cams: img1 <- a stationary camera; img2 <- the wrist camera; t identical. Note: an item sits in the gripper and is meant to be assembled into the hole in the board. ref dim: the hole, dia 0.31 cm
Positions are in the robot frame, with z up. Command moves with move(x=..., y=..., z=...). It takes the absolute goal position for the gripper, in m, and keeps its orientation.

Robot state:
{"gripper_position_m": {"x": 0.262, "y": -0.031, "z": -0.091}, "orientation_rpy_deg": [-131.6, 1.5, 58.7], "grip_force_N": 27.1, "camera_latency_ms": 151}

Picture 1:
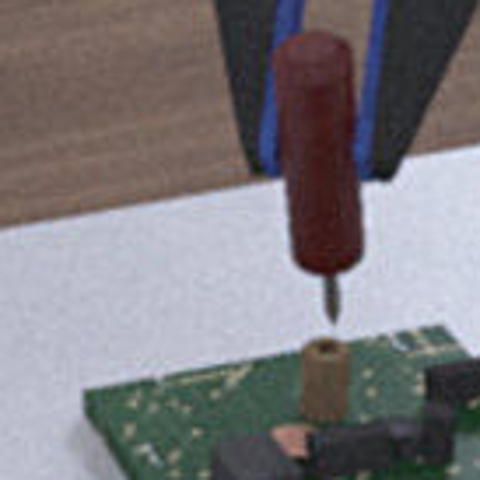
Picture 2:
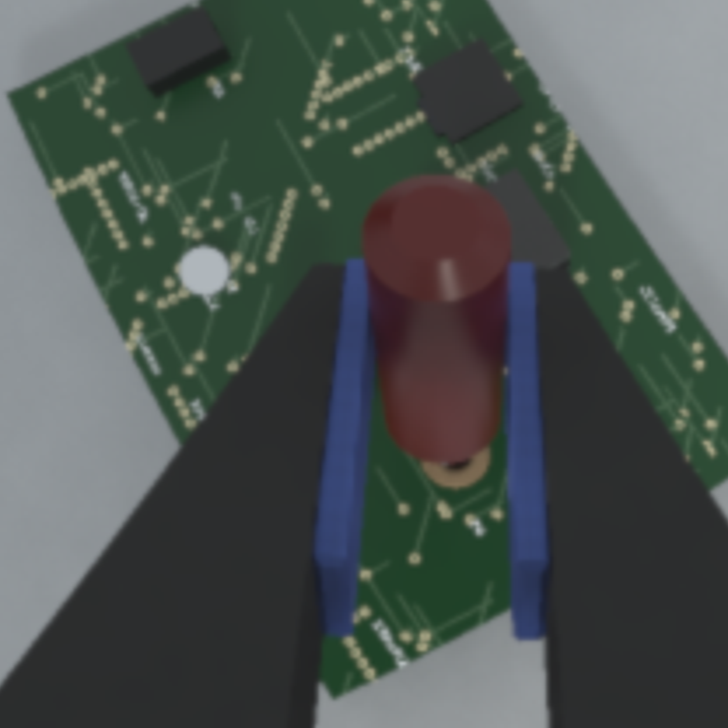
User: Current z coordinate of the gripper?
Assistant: -0.091 m
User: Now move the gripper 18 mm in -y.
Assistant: move(x=0.262, y=-0.049, z=-0.091)
